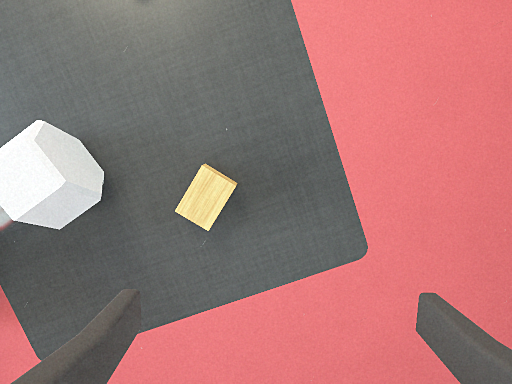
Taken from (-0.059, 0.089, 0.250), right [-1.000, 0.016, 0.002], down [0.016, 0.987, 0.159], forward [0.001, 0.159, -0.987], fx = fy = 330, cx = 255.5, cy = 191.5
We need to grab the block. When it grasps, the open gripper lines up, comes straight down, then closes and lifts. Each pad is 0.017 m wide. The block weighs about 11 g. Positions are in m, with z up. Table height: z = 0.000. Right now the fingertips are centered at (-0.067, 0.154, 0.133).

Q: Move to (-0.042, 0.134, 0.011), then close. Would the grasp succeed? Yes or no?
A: Yes

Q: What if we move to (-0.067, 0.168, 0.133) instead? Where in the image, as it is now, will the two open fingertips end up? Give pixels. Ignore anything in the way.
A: (143, 343) and (415, 346)

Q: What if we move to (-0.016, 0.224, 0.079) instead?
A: (92, 374) and (275, 376)

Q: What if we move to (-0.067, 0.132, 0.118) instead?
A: (149, 240) and (403, 243)

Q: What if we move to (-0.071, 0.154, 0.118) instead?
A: (160, 291) and (407, 294)

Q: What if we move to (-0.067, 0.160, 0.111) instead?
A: (158, 296) and (392, 298)

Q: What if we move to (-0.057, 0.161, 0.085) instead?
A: (153, 274) and (353, 276)
